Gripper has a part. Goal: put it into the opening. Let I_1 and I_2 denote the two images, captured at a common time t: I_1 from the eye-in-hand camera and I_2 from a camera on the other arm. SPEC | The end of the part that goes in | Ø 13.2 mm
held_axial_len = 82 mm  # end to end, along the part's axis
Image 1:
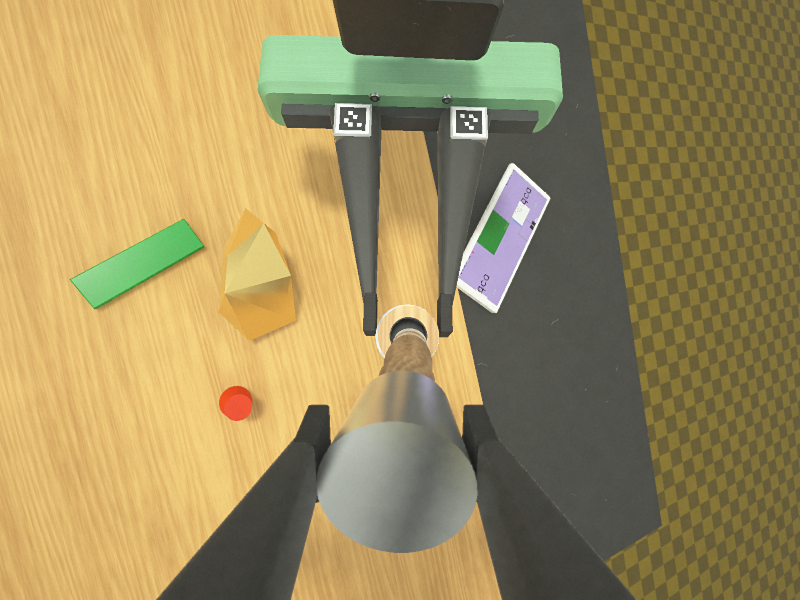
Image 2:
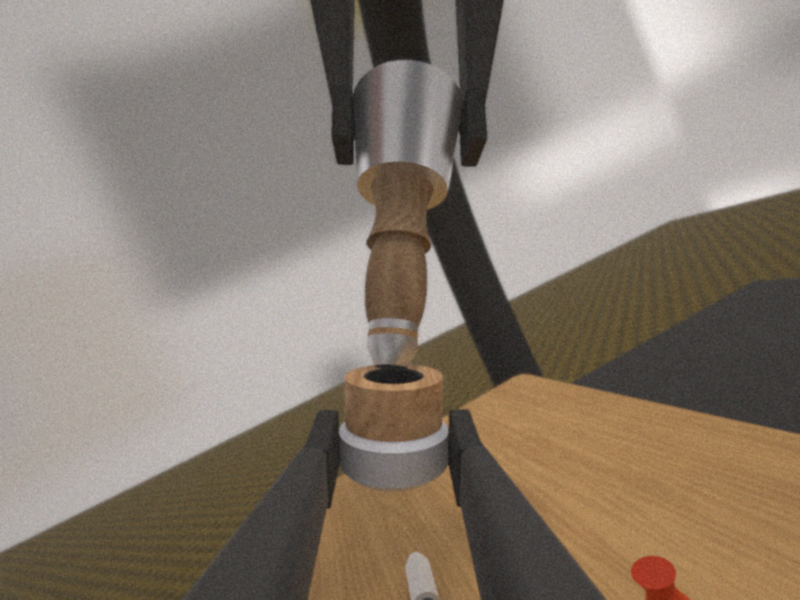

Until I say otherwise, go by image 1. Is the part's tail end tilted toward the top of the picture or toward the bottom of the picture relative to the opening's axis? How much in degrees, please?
down, 23 deg
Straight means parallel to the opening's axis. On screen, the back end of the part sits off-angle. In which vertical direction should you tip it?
Up
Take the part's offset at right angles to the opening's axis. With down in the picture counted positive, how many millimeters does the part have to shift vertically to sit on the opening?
-1.4 mm
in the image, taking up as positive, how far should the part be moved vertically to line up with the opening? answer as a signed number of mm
+1.4 mm
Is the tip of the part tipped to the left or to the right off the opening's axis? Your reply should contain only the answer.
right
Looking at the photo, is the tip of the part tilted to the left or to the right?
To the right.
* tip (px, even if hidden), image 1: [410, 339]
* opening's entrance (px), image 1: [408, 335]
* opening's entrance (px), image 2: [393, 375]
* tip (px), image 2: [390, 367]
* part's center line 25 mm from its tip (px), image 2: [396, 276]
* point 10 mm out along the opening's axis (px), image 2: [393, 336]
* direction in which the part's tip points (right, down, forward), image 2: [-0.06, 0.95, -0.31]
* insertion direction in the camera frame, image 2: [0.00, 1.00, 0.10]
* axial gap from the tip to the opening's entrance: 0.0018 m
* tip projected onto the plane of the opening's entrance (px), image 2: [390, 374]
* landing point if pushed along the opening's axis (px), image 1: [410, 339]
